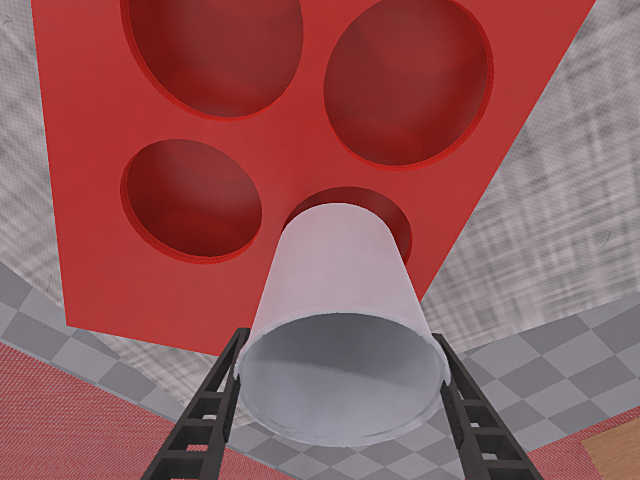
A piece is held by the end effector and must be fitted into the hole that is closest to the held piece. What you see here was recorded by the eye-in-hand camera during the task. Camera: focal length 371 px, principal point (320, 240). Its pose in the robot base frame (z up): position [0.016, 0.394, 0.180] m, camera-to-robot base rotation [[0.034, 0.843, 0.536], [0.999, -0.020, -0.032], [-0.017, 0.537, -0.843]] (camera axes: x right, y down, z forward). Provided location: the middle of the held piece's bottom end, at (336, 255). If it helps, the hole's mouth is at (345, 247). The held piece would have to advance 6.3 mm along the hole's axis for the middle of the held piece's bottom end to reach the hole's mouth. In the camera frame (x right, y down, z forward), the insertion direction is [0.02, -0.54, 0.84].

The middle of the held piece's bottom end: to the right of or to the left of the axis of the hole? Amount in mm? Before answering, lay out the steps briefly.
Leading end at (336, 255), hole at (345, 247)
Gap along the axis ≈ 6.3 mm
Pushed straight in, it lands at (335, 247)
Its miss has a component of 9.9 px left
Scale that way ≈ 2.13 px/mm
Offset = 9.9 / 2.13 = 4.6 mm
Answer: left, 4.6 mm

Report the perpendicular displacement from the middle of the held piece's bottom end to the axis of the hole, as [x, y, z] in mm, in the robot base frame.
[-0.3, 4.7, 0.0]

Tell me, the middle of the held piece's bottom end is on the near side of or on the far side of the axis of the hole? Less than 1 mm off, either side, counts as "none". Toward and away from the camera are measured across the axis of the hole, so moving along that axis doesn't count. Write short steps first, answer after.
Leading end at (336, 255), hole at (345, 247)
Gap along the axis ≈ 6.3 mm
Pushed straight in, it lands at (335, 247)
Its miss has a component of 0.1 px to the far side
Scale that way ≈ 1.77 px/mm
Offset = 0.1 / 1.77 = 0.1 mm
Answer: none

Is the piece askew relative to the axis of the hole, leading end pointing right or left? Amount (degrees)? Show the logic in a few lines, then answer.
Leading end at (336, 255)
50 mm back along its center line: (339, 339)
If it were straight, that would be at (339, 338)
The difference has a component of 0.1 px left
At about 2.91 px/mm, that's 0.1 / 2.91 = 0.0 mm
Its tail end leans asin(0.0 / 50) = 0° that way
Answer: 0°

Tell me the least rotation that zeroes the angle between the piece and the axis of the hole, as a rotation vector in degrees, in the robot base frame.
[0, 0, 0]

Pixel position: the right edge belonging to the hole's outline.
(412, 243)

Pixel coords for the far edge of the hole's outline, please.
(348, 297)

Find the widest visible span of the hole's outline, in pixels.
132 px

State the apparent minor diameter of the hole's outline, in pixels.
110 px

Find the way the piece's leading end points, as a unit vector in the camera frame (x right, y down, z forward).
[0.02, -0.54, 0.84]

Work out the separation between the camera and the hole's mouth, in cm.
17.5 cm

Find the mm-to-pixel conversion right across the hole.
2.1

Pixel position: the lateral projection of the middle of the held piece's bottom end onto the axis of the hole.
(346, 254)
